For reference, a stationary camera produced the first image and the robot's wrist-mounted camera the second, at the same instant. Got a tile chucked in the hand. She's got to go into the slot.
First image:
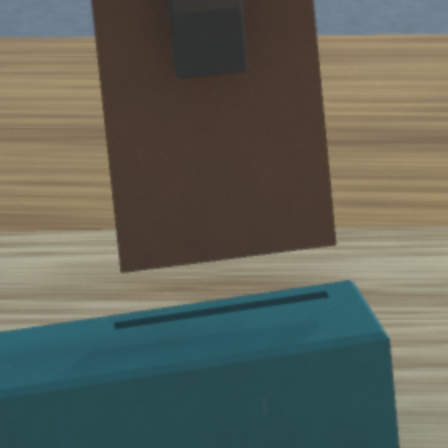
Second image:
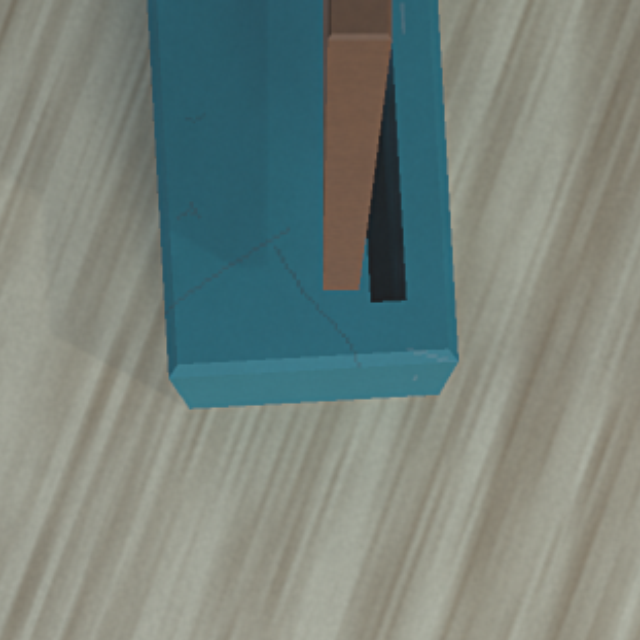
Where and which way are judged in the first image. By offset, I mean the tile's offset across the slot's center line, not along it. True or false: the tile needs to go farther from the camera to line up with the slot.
True
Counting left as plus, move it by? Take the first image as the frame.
2.1 mm
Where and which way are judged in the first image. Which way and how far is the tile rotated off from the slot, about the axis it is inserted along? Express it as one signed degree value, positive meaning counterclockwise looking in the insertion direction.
-3°
